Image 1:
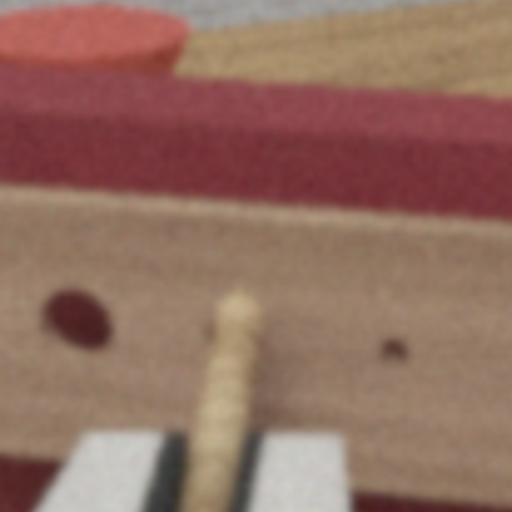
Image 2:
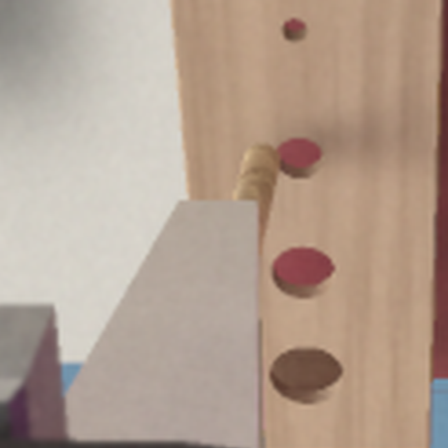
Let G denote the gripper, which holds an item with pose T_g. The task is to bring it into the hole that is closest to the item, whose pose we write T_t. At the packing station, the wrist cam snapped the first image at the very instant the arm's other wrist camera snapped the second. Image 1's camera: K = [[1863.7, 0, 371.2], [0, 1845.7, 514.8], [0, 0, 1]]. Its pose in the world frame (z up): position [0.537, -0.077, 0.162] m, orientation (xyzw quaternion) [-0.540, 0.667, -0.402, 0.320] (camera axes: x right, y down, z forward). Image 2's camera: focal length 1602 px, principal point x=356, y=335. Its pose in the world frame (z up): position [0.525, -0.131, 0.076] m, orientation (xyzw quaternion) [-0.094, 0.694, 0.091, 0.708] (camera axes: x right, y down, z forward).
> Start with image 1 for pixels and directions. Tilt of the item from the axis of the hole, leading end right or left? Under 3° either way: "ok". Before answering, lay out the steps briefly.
Leading end at x=239, y=313
30 mm back along its center line: x=219, y=438
If it were straight, that would be at x=148, y=438
The difference has a component of 69.4 px right
At about 11.07 px/mm, that's 69.4 / 11.07 = 6.3 mm
Its rear end leans asin(6.3 / 30) = 12° that way, so its leading end points left
Answer: left

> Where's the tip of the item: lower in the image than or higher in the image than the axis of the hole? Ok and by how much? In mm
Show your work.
Leading end at x=239, y=313, hole at x=232, y=338
Gap along the axis ≈ 3.1 mm
Pushed straight in, it lands at x=247, y=302
Its miss has a component of 36.9 px up in the image
Scale that way ≈ 8.94 px/mm
Offset = 36.9 / 8.94 = 4.1 mm
Answer: 4.1 mm higher

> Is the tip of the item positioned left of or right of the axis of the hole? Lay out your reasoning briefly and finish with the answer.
Leading end at x=239, y=313, hole at x=232, y=338
Gap along the axis ≈ 3.1 mm
Pushed straight in, it lands at x=247, y=302
Its miss has a component of 15.8 px right
Scale that way ≈ 9.38 px/mm
Offset = 15.8 / 9.38 = 1.7 mm
Answer: right
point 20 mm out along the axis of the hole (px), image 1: x=176, y=417
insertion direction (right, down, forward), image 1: [0.20, -0.46, 0.86]
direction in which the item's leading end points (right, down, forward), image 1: [-0.01, -0.46, 0.89]
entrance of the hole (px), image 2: x=299, y=158
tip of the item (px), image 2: x=262, y=160
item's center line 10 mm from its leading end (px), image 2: x=254, y=192
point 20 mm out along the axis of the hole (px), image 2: x=290, y=257
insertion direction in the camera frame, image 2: [0.02, -0.63, 0.78]
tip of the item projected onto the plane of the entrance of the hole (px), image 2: x=264, y=146

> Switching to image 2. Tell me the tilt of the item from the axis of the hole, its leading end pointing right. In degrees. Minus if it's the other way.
2
